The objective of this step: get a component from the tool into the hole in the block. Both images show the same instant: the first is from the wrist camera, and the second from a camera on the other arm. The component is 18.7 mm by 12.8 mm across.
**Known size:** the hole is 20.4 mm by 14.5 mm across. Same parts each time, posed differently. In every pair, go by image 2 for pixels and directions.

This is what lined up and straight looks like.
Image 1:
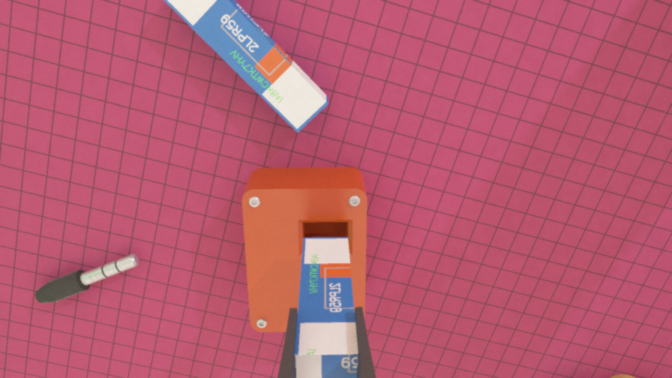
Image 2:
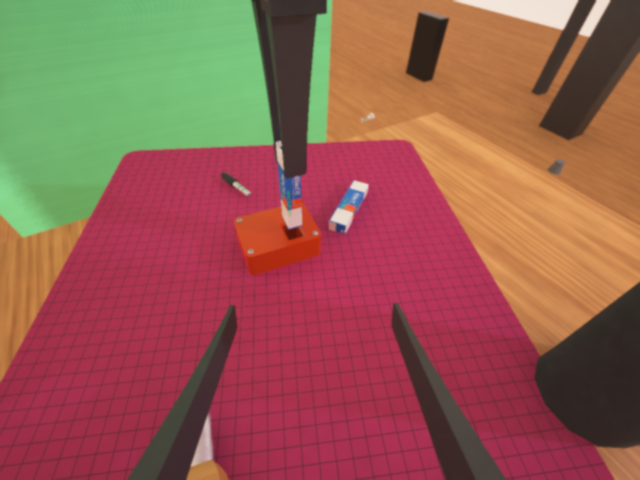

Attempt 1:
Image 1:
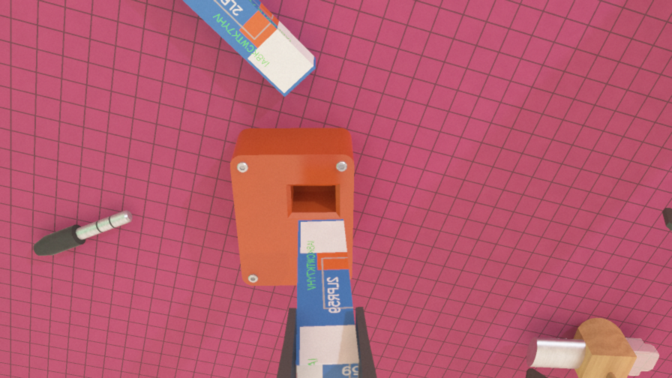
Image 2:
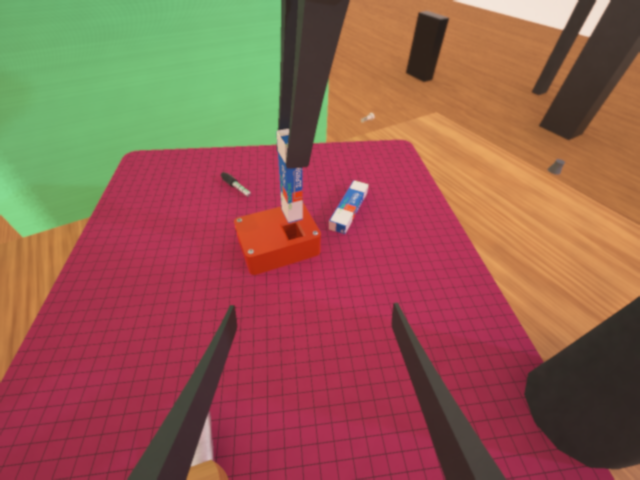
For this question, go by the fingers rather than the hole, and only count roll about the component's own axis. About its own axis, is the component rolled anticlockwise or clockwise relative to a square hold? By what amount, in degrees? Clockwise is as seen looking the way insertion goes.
0°

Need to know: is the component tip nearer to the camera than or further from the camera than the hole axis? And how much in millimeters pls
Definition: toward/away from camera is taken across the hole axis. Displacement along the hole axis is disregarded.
3.5 mm nearer

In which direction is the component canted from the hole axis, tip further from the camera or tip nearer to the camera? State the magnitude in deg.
1° further

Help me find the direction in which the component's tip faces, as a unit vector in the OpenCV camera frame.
[-0.04, 0.66, 0.75]

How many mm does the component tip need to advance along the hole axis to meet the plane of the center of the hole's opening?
23.0 mm

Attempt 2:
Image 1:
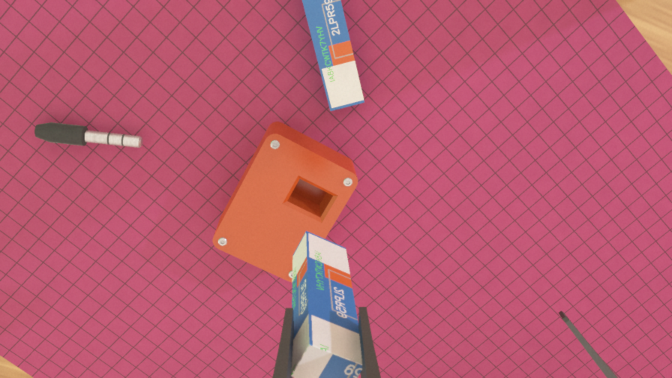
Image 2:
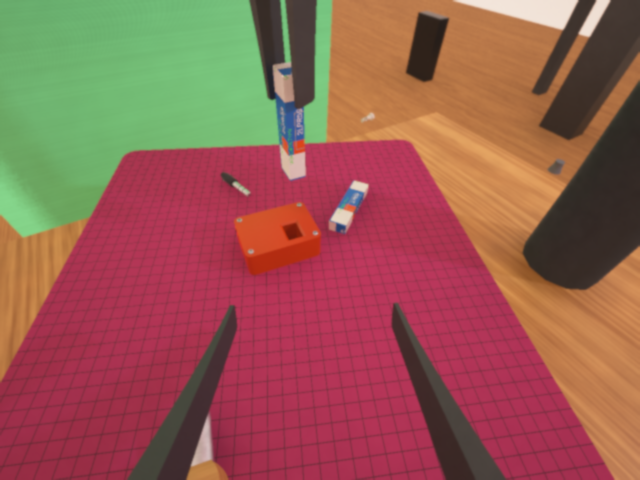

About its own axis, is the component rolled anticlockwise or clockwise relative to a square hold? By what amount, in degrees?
27° clockwise

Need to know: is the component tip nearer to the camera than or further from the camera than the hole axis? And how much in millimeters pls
0.8 mm nearer

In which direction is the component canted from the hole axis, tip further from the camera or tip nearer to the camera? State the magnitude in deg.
1° further

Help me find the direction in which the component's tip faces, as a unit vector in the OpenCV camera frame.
[-0.02, 0.66, 0.75]

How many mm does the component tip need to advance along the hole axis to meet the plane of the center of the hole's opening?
65.9 mm
